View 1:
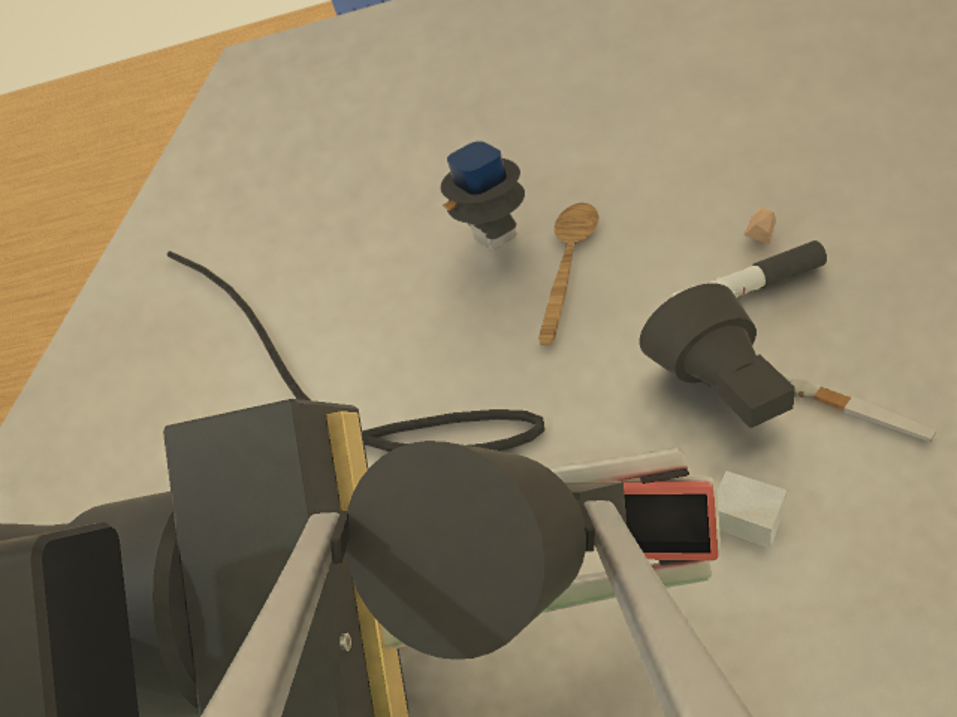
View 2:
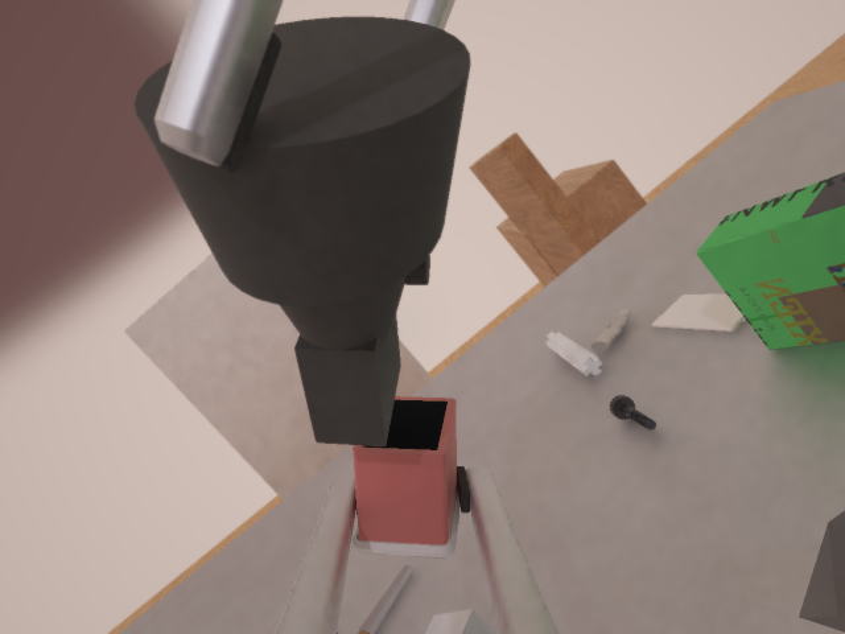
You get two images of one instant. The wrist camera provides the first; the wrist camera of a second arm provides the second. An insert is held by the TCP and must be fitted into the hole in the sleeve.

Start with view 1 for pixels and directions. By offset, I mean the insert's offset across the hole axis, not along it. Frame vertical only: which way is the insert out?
Toward the top
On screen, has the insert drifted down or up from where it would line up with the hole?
Up
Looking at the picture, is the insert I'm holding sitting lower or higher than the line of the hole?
higher
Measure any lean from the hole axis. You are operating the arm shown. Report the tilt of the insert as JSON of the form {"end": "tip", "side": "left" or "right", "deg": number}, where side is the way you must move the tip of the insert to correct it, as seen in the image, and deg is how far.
{"end": "tip", "side": "left", "deg": 21}
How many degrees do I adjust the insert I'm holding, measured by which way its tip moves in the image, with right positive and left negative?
-21°
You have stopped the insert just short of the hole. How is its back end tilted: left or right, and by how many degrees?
Left, 21°
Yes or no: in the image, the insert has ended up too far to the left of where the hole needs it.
Yes
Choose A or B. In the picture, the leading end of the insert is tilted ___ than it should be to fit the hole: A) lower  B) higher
B
